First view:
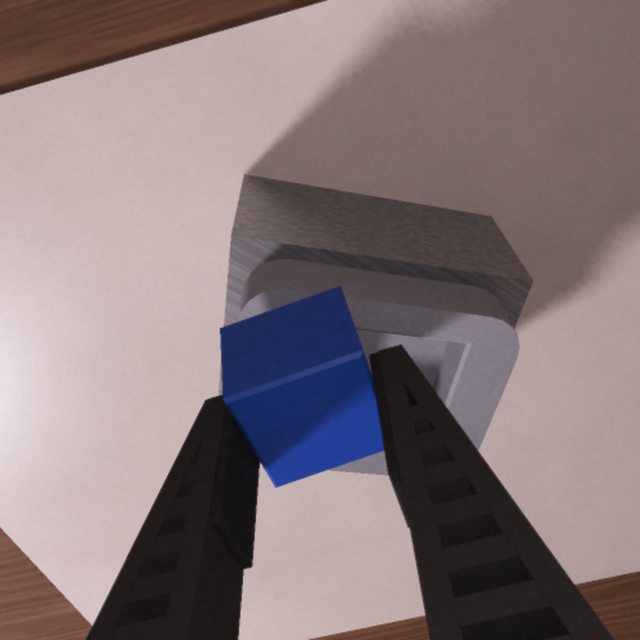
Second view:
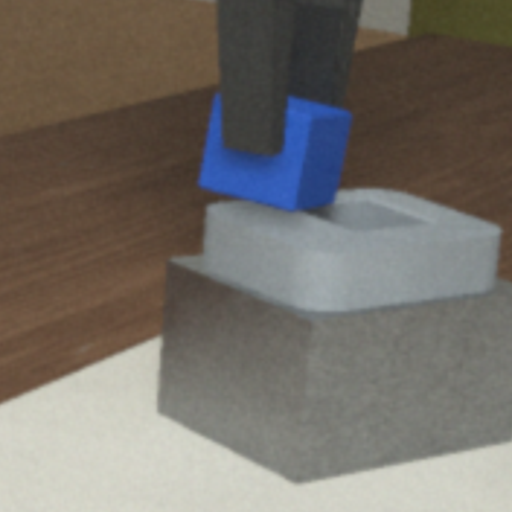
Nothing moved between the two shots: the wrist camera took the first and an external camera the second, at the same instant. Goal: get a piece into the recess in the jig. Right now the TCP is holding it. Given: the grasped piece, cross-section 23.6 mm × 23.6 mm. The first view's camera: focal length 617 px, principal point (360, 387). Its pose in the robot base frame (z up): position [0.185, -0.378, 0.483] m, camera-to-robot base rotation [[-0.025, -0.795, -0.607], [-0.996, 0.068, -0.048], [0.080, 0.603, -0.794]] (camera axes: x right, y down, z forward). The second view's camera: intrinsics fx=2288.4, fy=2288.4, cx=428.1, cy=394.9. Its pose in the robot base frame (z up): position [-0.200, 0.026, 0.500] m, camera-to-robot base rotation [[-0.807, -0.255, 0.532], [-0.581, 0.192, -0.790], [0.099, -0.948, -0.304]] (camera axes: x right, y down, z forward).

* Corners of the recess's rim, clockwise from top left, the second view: (287, 205), (369, 197), (437, 222), (355, 231)

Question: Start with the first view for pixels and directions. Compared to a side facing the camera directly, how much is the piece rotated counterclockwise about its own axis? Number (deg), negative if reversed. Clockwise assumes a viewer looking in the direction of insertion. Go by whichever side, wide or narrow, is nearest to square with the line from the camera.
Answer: 10
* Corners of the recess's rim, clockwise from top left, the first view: (351, 330), (467, 345), (435, 433), (330, 423)
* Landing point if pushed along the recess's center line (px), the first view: (300, 342)
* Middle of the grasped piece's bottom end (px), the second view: (267, 196)

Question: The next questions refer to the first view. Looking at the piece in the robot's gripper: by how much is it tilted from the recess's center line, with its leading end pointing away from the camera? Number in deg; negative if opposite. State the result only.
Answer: -3

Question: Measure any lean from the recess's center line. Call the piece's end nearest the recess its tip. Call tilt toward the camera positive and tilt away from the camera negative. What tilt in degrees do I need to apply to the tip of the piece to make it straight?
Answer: -3°
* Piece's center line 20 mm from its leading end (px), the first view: (314, 419)
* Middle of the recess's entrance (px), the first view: (396, 385)
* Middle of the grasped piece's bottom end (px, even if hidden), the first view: (300, 352)
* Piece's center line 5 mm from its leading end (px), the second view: (271, 175)

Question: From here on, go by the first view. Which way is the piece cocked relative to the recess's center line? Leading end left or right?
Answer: Left

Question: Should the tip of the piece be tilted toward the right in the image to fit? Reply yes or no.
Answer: yes
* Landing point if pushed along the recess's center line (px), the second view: (266, 212)
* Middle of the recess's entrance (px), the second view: (362, 213)

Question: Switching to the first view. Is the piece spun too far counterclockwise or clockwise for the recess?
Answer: Counterclockwise

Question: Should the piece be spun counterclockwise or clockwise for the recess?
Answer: Clockwise
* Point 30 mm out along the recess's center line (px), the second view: (374, 85)

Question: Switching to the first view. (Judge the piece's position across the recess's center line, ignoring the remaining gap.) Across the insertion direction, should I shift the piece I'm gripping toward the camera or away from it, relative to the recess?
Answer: I should shift it away from the camera.
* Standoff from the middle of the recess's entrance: 3.8 mm
